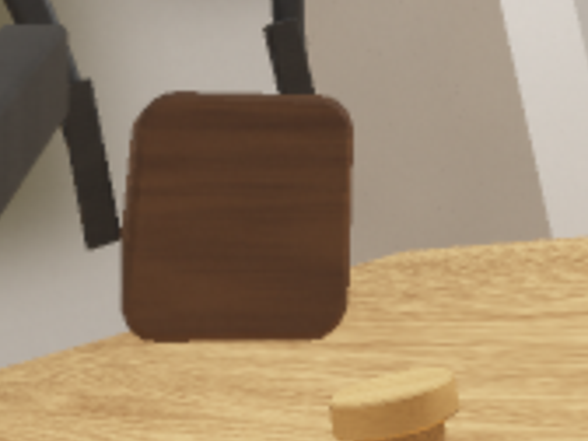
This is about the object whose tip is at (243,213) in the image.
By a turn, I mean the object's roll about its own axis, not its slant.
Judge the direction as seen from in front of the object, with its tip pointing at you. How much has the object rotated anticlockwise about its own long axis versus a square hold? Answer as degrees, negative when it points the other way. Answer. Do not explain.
-18
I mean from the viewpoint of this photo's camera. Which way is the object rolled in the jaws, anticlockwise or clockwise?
Clockwise
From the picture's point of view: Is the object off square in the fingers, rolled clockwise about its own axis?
Yes
